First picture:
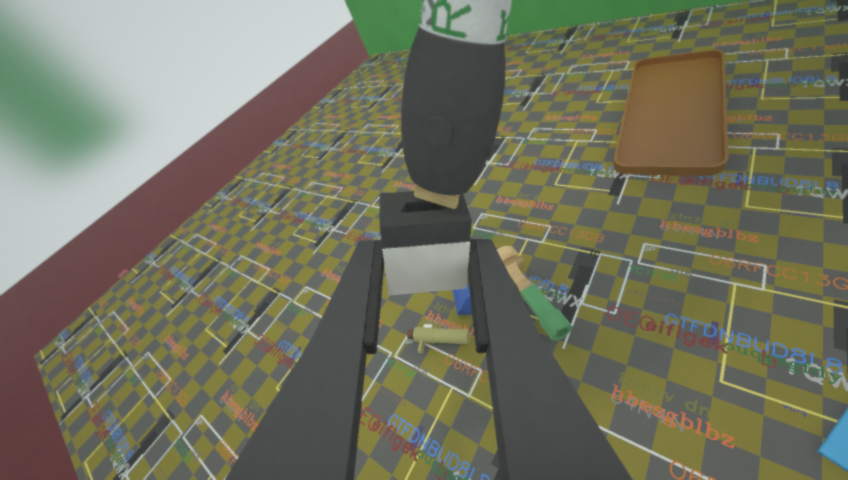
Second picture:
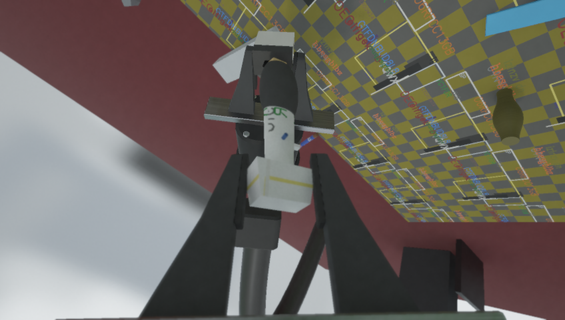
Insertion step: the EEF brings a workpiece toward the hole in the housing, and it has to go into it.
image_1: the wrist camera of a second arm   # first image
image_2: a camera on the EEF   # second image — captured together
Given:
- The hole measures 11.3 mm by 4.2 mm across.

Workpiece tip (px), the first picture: [437, 198]
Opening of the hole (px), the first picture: [423, 206]
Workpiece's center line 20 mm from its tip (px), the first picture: [447, 124]
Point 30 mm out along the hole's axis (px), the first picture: [419, 76]
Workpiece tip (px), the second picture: [278, 62]
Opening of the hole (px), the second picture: [272, 64]
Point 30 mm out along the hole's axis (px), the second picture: [265, 97]
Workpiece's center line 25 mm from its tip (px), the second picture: [279, 95]
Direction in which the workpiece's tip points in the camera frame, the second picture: [-0.02, -0.85, 0.52]
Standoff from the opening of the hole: 1.0 mm
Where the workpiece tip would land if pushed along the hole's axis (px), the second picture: [279, 62]
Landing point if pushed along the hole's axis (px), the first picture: [437, 201]

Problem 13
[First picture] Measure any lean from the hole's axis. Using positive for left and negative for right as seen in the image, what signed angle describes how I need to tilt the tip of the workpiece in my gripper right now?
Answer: -6.1°

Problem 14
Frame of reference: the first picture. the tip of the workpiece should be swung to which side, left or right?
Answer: right

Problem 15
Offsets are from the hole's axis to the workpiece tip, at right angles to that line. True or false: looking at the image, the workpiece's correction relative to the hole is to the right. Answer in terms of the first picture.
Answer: False

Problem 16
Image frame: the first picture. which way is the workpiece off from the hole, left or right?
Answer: right

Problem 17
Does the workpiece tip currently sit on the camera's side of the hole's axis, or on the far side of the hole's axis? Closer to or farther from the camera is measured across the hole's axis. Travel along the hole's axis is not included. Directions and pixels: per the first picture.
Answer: Far side

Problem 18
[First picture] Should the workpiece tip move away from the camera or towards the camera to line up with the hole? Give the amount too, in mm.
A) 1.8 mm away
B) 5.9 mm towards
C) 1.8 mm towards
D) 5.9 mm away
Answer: C

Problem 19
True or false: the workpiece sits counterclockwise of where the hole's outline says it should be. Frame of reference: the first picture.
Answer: False.

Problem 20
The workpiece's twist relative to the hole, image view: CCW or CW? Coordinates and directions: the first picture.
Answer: CW

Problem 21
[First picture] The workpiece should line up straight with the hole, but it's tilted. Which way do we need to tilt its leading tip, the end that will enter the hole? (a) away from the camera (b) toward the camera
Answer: b

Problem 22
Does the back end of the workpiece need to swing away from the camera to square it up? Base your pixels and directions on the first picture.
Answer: Yes

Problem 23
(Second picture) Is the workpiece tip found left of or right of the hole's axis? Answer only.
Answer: Right
